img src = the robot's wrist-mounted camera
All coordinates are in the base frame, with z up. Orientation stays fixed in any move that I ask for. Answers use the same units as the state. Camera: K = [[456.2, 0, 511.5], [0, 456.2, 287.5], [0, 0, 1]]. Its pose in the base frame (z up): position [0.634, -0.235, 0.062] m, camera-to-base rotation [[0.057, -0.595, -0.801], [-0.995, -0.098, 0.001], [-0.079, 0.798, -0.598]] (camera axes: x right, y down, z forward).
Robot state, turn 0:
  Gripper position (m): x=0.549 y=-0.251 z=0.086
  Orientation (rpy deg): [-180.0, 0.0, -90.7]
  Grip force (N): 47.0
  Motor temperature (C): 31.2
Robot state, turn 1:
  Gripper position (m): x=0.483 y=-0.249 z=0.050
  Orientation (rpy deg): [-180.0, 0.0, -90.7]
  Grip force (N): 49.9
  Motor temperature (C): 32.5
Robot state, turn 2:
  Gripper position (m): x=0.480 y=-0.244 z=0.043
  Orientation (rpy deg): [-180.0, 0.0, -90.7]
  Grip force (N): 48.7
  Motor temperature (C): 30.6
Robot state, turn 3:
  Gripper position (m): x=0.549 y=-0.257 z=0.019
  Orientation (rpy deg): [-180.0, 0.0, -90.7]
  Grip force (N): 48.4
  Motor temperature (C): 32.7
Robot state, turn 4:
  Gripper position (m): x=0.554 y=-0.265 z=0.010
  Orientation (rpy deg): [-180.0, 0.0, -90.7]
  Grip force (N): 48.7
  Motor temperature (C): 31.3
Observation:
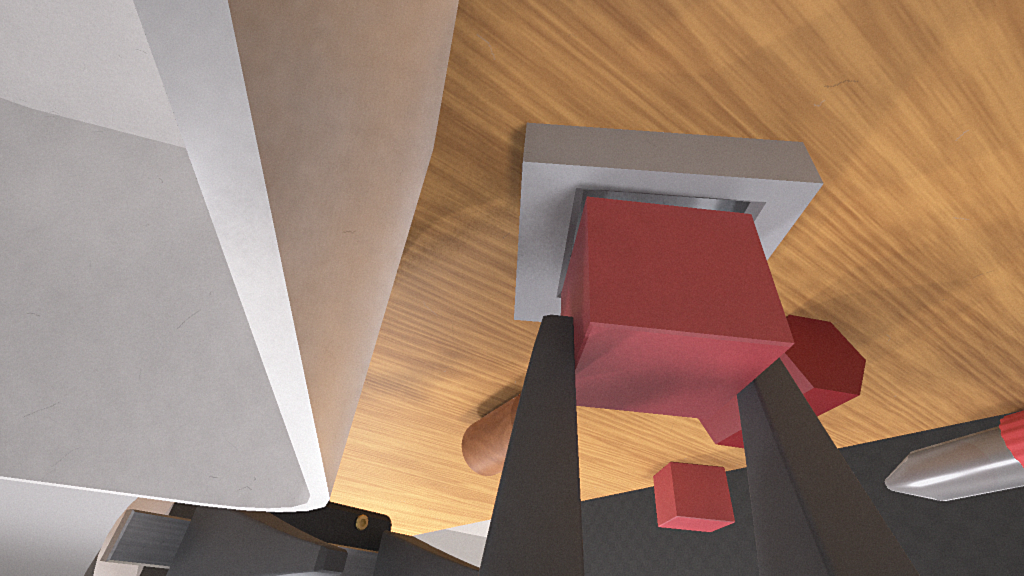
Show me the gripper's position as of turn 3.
x=0.549 y=-0.257 z=0.019
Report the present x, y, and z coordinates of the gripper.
x=0.554 y=-0.265 z=0.010
